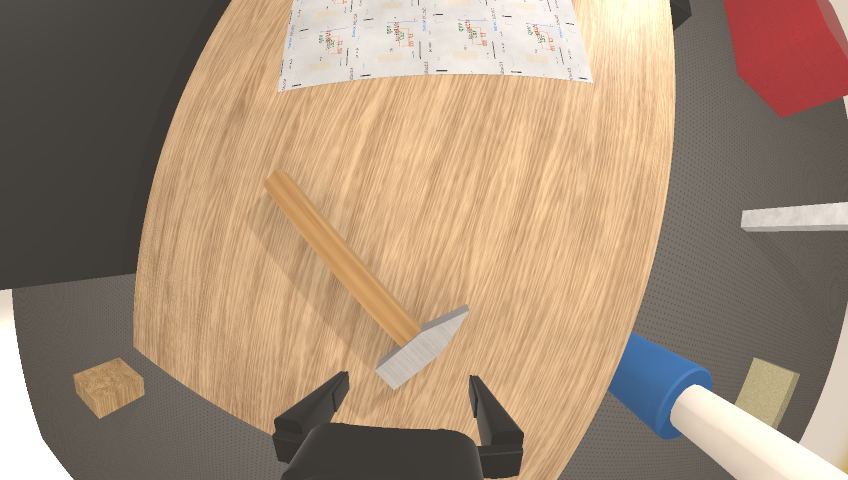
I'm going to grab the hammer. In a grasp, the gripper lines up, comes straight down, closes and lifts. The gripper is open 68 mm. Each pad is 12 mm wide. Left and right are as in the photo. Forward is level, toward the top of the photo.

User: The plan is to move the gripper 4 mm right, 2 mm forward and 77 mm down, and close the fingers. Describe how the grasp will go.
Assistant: It's held firmly, and lifts cleanly.

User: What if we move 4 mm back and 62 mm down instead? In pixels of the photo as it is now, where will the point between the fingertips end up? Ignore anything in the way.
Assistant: (414, 352)

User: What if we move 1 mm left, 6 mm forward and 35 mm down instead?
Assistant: (410, 352)

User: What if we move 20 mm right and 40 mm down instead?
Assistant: (442, 358)

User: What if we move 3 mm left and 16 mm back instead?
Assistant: (404, 407)
